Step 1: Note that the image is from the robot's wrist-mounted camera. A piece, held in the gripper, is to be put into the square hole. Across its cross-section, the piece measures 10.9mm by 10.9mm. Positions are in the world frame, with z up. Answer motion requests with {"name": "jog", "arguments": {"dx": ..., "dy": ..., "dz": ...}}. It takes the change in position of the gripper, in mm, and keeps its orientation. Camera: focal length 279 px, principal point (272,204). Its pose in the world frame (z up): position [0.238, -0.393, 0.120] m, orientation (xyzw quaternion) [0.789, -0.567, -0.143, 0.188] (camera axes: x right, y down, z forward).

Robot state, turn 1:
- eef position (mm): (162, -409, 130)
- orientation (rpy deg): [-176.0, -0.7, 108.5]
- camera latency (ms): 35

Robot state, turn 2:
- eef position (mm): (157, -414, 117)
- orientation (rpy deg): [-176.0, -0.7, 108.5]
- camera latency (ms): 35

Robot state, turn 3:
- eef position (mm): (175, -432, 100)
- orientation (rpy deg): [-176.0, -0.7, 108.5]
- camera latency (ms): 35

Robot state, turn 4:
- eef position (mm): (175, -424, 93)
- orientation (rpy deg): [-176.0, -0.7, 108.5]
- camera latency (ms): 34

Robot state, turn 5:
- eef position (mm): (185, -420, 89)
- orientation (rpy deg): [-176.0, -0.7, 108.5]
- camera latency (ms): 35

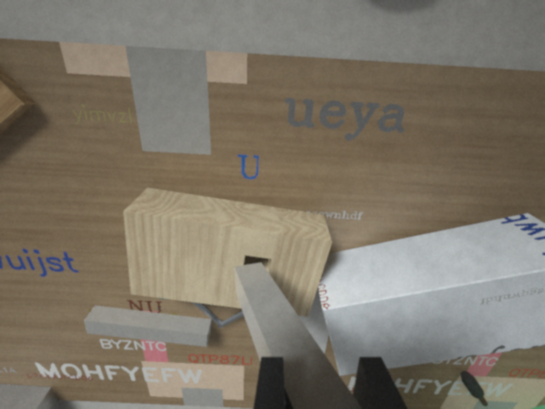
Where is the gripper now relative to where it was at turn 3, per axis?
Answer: (10, 12, -11)
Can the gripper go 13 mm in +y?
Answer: {"name": "jog", "arguments": {"dx": 0, "dy": 13, "dz": 0}}
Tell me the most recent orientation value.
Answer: [-176.0, -0.7, 108.5]
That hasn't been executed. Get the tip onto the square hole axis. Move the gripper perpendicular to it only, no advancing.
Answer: {"name": "jog", "arguments": {"dx": -4, "dy": -4, "dz": 0}}
